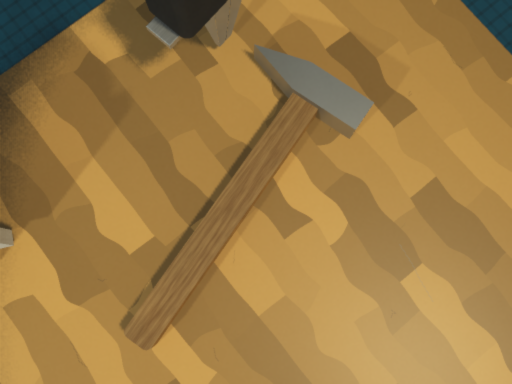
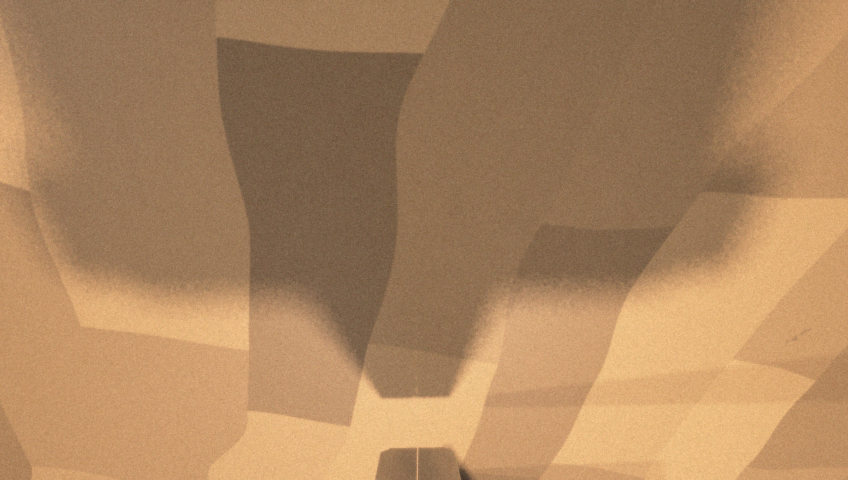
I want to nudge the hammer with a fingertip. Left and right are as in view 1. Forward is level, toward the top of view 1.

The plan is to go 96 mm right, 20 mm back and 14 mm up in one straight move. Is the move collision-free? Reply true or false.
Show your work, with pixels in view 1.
Path of the gripper's tip: (223, 39) to (341, 55)
Height above the table: 11 mm to 24 mm
After 27 mm, a finger hits the hammer at (254, 44).
Answer: false
